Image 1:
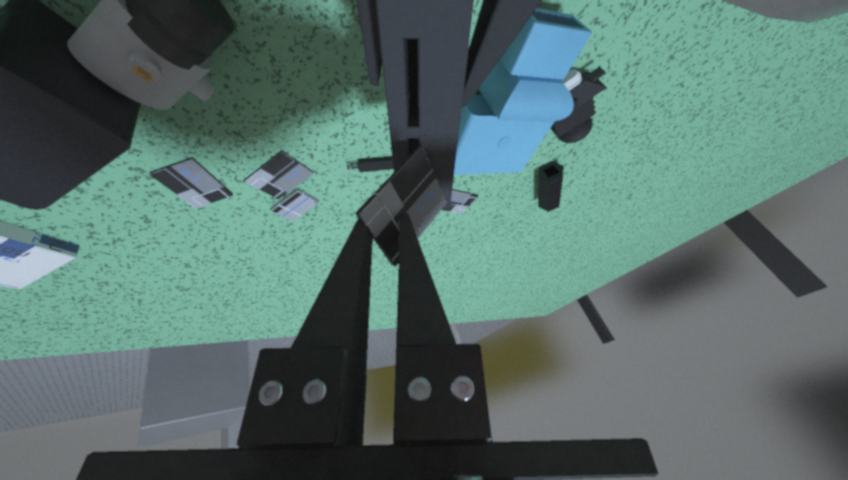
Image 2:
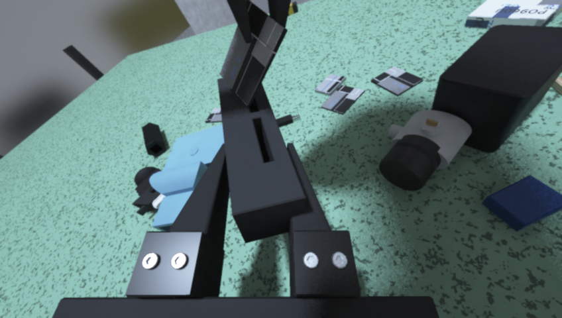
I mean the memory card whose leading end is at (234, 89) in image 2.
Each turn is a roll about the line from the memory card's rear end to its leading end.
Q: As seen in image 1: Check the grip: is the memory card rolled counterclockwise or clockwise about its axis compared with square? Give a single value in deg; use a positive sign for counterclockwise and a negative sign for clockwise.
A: +27
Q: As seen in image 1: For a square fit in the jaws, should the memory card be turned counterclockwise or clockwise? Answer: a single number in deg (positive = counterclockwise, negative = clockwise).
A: -27
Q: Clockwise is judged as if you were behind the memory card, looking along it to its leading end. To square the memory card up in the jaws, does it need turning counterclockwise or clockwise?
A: clockwise
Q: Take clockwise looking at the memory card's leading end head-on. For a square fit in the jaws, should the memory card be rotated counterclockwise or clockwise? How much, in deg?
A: 27° counterclockwise
